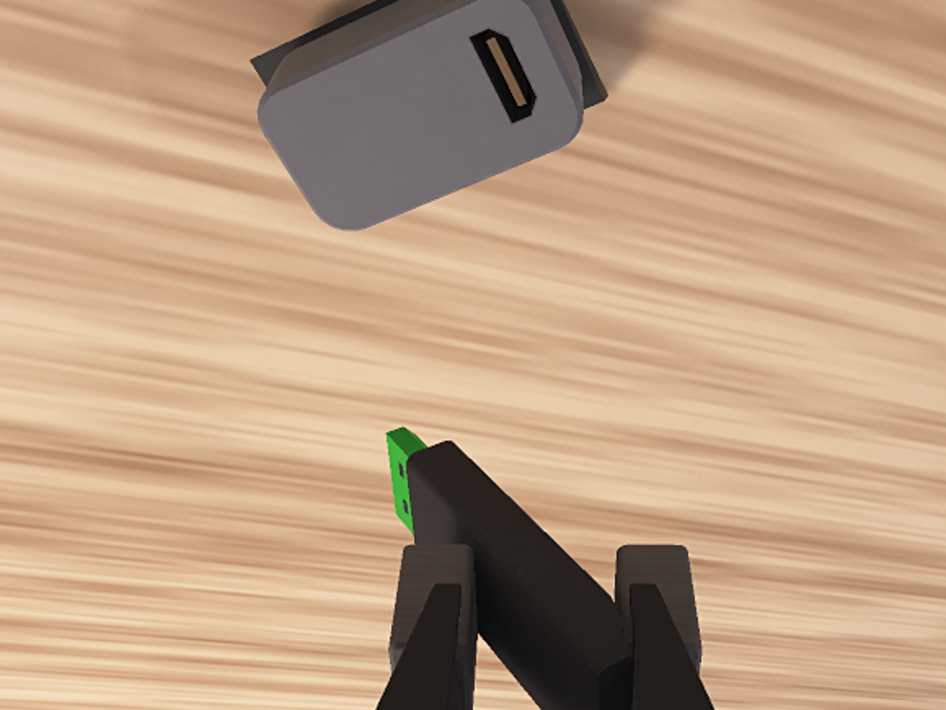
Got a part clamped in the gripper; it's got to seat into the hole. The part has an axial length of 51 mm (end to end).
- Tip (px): (404, 468)
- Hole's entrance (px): (506, 74)
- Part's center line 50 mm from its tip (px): (611, 695)
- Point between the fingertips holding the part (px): (545, 588)
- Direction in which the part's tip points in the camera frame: [-0.53, -0.39, 0.75]
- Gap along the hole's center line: 39.3 mm
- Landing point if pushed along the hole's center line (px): (429, 312)
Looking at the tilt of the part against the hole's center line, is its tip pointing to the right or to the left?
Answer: Left
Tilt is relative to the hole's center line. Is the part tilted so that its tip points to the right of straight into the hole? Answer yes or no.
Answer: no
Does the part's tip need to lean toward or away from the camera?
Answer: It needs to lean toward the camera.
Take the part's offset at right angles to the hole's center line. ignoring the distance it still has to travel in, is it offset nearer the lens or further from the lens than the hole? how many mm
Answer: further from the lens, 44.2 mm
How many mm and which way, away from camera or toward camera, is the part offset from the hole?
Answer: 44.2 mm away from the camera.
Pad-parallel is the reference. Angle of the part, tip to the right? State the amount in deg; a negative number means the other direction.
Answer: -32.6
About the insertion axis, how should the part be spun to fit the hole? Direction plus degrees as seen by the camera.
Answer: CCW 24.1°
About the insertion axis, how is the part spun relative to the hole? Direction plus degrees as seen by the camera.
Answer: CW 24.1°
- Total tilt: 33.4°
